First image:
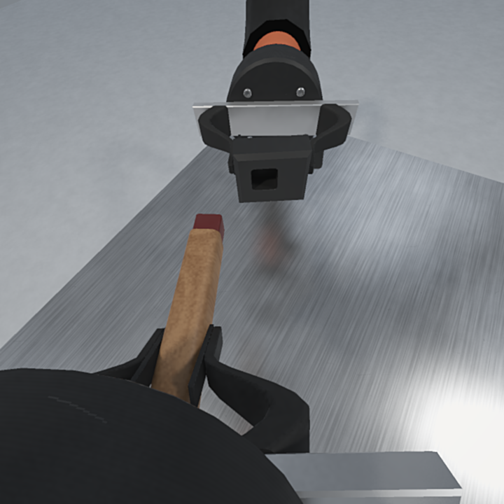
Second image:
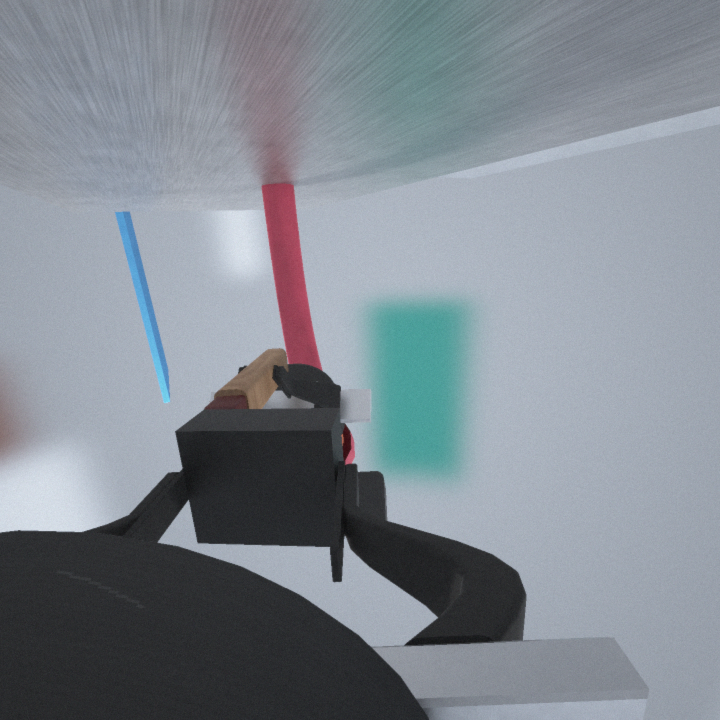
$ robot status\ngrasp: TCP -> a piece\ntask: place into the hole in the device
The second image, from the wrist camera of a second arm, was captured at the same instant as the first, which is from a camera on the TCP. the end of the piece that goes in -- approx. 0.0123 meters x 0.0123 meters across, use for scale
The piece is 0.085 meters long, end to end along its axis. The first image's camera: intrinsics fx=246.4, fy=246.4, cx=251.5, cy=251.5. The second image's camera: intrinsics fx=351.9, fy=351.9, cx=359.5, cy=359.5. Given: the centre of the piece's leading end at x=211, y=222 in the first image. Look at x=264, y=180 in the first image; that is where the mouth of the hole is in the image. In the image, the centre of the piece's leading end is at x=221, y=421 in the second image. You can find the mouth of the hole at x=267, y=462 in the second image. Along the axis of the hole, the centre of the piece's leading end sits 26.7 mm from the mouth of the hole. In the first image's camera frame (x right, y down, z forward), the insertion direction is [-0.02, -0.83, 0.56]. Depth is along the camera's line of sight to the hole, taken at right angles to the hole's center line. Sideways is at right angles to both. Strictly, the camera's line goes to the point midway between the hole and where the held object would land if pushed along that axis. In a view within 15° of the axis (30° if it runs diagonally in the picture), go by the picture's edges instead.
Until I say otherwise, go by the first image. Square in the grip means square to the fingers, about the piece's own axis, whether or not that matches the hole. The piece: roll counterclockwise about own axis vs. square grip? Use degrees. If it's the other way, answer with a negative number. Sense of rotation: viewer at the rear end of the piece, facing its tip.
-1
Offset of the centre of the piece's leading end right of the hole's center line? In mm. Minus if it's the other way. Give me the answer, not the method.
-27
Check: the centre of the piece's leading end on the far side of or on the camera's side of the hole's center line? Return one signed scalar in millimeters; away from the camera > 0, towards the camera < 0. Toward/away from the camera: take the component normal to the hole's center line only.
+4
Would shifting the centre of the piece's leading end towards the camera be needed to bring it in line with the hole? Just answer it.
Yes
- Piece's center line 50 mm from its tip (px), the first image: x=190, y=325
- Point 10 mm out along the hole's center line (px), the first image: x=265, y=193
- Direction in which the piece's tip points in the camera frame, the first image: [0.06, -0.83, 0.55]
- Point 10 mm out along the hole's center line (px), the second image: x=277, y=446
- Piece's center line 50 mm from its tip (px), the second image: x=259, y=380
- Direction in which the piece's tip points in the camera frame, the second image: [-0.01, 0.26, -0.97]
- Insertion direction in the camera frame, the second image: [-0.09, 0.26, -0.96]
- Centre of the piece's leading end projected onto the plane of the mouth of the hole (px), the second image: x=180, y=458
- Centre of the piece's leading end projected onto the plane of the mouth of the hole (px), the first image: x=214, y=184
